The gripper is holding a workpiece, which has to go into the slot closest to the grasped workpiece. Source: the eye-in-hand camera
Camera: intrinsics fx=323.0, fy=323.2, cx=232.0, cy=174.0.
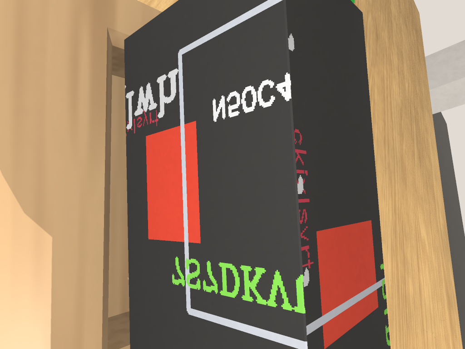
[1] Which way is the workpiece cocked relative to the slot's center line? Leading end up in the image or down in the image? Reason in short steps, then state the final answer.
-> Leading end at (180, 189)
30 mm back along its center line: (316, 177)
If it were straight, that would be at (316, 191)
The difference has a component of 14.2 px up in the image
At about 7.24 px/mm, that's 14.2 / 7.24 = 2.0 mm
Its tail end leans asin(2.0 / 30) = 4° that way, so its leading end points down in the image
Final answer: down
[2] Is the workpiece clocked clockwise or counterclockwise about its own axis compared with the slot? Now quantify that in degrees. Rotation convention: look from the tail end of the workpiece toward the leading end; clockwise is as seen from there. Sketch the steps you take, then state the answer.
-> Across its leading end, its midline runs from (176, 59) to (185, 329)
Matched to the slot, that would run from (176, 59) to (185, 329)
So it's rolled about 0°
Final answer: 0°
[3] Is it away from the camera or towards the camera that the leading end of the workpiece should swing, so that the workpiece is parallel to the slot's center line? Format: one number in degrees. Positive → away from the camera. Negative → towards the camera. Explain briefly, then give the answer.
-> If it were straight, the workpiece would be seen about 38° from end-on
It's seen about 38° from end-on
Its tail end leans 38 - 38 = 0°
Final answer: 0
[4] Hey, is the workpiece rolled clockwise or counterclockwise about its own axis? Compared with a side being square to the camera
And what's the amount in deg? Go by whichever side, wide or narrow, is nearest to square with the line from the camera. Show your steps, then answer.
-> Across its leading end, its midline runs from (176, 59) to (185, 329)
Square to the camera, that would run from (169, 57) to (192, 326)
So it's rolled about 4° clockwise
Final answer: 4° clockwise
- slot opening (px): (173, 195)
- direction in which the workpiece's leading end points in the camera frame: [-0.73, 0.09, 0.67]
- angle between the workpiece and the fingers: 7°
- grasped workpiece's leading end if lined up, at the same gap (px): (179, 195)
